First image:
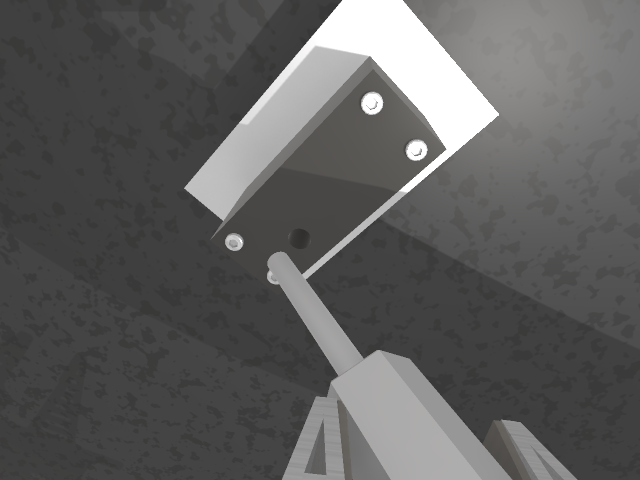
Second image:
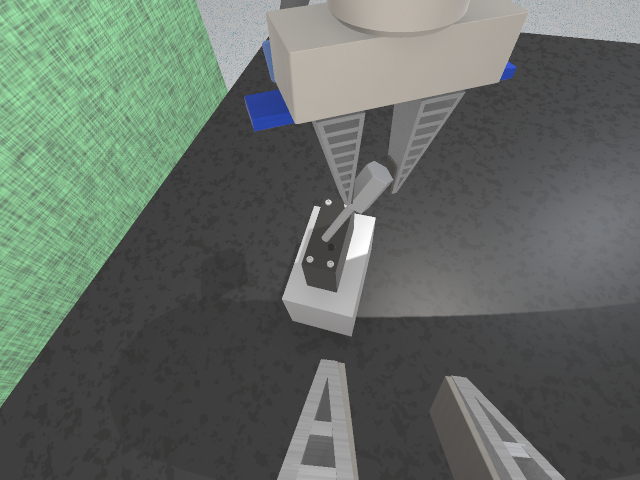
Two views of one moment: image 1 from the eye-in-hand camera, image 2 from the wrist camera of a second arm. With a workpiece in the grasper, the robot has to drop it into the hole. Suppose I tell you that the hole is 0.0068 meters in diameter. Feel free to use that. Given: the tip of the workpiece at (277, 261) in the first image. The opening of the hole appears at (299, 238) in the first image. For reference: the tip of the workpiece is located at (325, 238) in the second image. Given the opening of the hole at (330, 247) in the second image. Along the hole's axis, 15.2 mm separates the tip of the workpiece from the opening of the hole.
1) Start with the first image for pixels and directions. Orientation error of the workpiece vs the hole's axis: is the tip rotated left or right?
Left
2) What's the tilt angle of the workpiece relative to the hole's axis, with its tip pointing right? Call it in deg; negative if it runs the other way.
-33
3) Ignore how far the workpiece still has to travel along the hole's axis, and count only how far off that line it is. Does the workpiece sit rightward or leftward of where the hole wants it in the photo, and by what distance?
Leftward, 3.8 mm
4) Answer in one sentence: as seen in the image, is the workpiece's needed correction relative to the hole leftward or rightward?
Its needed correction is rightward.
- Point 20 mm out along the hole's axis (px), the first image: (289, 275)
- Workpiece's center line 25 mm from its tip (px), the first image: (321, 324)
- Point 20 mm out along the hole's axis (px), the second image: (329, 234)
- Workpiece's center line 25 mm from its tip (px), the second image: (341, 218)
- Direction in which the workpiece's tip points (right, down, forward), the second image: [-0.45, 0.58, 0.68]
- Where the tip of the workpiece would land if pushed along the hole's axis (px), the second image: (326, 248)
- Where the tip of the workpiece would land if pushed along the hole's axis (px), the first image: (287, 234)
